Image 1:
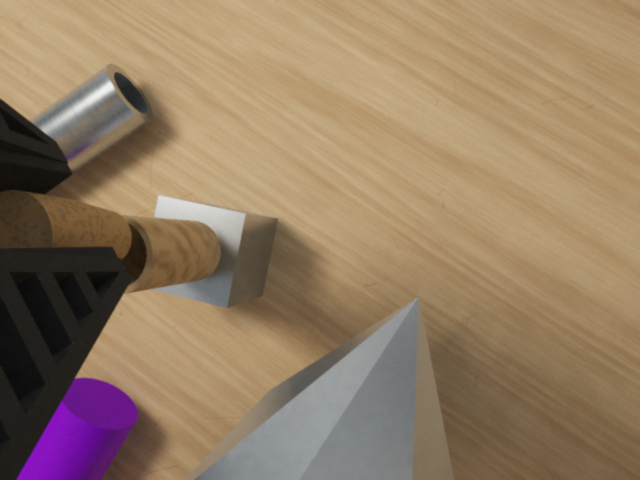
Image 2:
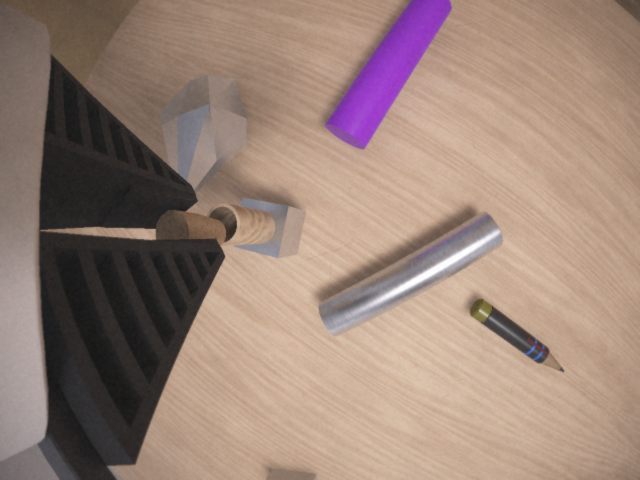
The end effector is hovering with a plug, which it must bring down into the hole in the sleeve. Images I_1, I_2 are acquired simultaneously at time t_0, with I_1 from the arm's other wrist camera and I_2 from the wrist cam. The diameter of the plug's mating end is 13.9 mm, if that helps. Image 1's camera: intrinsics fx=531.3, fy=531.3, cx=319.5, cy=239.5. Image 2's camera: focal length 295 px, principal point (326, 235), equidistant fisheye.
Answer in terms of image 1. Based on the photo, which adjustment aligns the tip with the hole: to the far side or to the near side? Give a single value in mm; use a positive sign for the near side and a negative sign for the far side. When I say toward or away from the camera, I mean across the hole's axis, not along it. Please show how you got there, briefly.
Image 1: tip at (106, 237), hole at (115, 254)
Image 2: tip at (214, 233), hole at (221, 224)
Let g be the gap along the axis, d the offset away from image 1's camera, and s the offset downward in image 1
s ≈ -3.6 mm
In image 1 it looks 1.6 mm out along the axis: 0.54 g + 0.84 d + 0.02 s = 1.6
In image 2 it looks 2.8 mm out along the axis: 0.54 g - 0.84 d + 0.07 s = 2.8
Solving: g = 4.4 mm, d = -0.8 mm
Final answer: -0.8

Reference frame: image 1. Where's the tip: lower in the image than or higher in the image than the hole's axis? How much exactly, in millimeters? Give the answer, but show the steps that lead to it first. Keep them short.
Tip at (106, 237), hole at (115, 254)
Gap along the axis ≈ 4.3 mm
Pushed straight in, it lands at (119, 237)
Its miss has a component of 16.9 px toward the top of the picture
Scale that way ≈ 4.74 px/mm
Offset = 16.9 / 4.74 = 3.6 mm
Final answer: 3.6 mm higher
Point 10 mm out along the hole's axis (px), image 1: (85, 256)
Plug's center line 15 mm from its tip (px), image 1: (55, 237)
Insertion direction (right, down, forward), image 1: [0.21, 0.00, 0.98]
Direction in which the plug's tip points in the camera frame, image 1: [0.21, 0.00, 0.98]
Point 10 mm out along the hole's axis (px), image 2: (207, 223)
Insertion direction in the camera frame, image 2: [0.21, 0.00, 0.98]
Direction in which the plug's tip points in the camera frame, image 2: [0.21, 0.00, 0.98]
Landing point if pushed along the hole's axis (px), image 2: (220, 233)

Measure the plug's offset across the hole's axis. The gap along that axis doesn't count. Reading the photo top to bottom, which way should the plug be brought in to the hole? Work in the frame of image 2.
Toward the top
